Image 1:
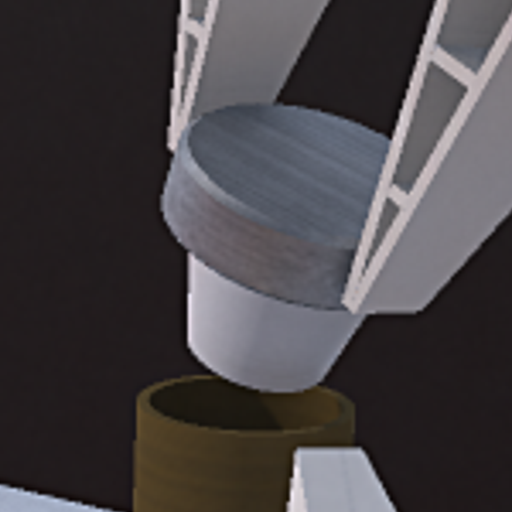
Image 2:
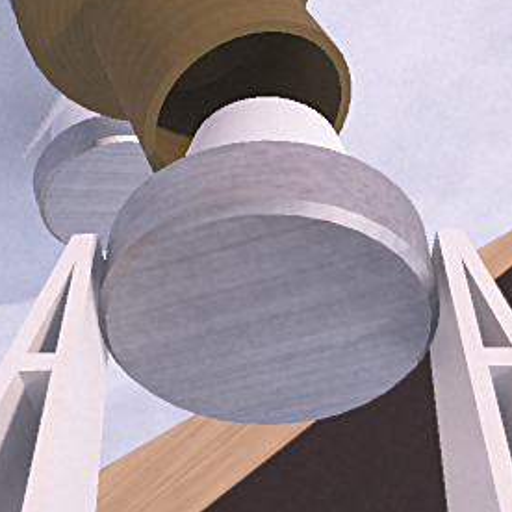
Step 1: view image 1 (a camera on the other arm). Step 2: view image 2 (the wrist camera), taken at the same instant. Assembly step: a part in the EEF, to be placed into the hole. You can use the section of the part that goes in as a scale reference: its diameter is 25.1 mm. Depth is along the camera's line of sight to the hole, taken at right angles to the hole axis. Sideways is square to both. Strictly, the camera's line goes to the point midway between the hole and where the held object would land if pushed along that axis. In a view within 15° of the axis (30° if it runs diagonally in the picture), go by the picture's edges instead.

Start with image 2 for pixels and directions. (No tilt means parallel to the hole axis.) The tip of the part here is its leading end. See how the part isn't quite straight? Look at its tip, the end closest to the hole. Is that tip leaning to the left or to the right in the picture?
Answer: Right
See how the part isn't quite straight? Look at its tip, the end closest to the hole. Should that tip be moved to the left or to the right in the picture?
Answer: Left
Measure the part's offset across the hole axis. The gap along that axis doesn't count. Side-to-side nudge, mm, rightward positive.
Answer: 1 mm
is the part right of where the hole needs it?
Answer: no
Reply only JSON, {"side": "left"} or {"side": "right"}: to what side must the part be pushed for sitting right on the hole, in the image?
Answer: {"side": "right"}
